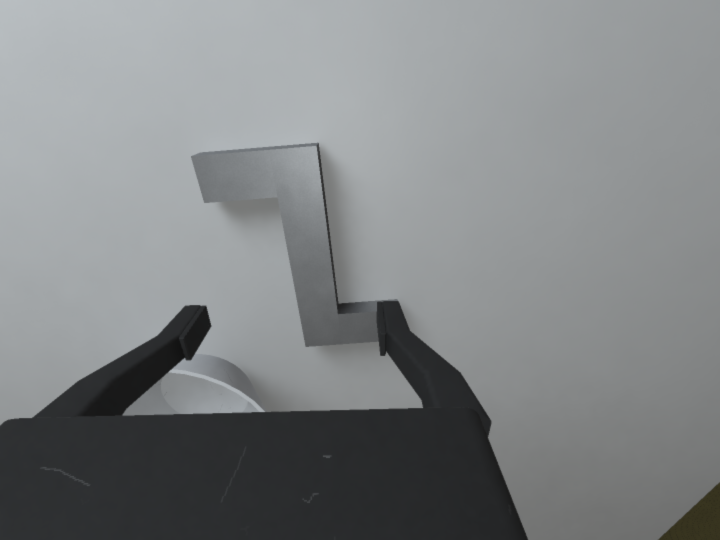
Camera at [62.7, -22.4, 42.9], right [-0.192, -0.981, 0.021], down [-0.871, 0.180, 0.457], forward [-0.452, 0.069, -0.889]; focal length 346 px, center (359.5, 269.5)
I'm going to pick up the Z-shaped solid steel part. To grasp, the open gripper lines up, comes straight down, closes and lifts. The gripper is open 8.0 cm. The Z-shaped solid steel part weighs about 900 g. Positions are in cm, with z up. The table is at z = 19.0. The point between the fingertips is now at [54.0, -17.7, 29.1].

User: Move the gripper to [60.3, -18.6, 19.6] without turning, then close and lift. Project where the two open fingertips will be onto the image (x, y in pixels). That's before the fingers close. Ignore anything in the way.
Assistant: [239, 147] and [364, 145]

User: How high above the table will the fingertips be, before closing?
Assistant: 0.6 cm

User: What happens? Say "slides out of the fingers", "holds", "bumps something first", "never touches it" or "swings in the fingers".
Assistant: bumps something first

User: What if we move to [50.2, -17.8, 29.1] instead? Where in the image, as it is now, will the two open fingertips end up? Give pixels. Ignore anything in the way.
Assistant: [238, 373] and [390, 370]

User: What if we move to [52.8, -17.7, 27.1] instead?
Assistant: [231, 312] and [378, 309]
